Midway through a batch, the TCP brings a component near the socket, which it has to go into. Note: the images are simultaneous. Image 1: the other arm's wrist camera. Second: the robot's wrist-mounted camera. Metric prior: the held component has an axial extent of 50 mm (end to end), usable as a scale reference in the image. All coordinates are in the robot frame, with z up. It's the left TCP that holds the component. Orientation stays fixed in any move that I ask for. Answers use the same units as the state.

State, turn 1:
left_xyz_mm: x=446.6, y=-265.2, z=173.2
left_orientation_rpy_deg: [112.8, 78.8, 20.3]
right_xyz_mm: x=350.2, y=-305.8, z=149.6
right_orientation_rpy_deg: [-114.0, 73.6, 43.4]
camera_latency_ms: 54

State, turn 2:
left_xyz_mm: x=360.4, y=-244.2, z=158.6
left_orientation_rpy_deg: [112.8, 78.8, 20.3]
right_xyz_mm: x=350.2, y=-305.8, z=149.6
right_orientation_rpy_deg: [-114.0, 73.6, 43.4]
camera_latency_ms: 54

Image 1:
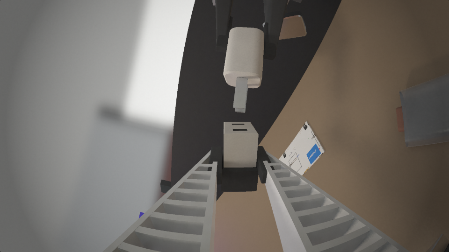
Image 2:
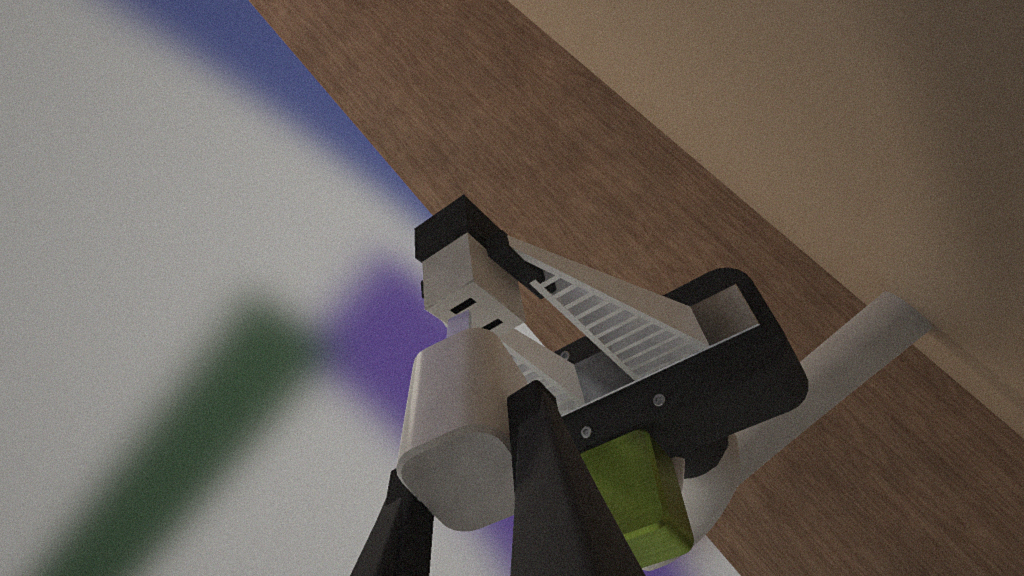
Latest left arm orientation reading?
[112.8, 78.8, 20.3]

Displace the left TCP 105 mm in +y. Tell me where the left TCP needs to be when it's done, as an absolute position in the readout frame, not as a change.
x=360.4, y=-139.2, z=158.6

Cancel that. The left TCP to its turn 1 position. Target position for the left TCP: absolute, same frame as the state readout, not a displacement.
x=446.6, y=-265.2, z=173.2
